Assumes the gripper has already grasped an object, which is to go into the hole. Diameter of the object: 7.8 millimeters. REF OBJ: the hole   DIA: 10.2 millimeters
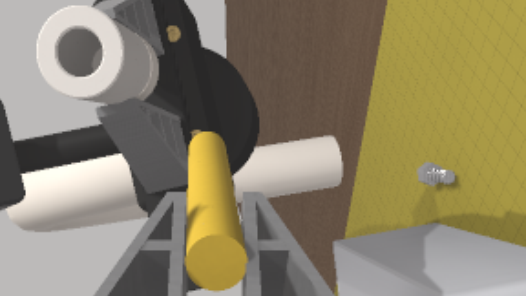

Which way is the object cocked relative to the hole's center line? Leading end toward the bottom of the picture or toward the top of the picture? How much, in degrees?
12.7° up
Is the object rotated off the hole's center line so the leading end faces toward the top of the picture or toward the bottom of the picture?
up
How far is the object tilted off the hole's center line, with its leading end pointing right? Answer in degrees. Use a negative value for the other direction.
-8.6
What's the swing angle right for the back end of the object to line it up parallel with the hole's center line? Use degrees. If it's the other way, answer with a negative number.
-8.6
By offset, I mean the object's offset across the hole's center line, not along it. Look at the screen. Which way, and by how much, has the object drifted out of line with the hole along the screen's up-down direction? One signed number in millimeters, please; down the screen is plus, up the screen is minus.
+20.5 mm
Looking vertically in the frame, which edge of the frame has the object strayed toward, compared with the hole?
The bottom edge
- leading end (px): (207, 149)
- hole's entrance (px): (79, 52)
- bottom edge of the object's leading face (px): (207, 167)
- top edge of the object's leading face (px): (207, 131)
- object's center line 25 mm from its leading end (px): (210, 184)
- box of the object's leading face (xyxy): [188, 131, 225, 167]
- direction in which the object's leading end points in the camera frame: [-0.04, -0.38, 0.93]
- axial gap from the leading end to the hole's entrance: 2.4 mm
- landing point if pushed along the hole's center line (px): (208, 149)
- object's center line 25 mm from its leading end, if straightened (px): (187, 152)
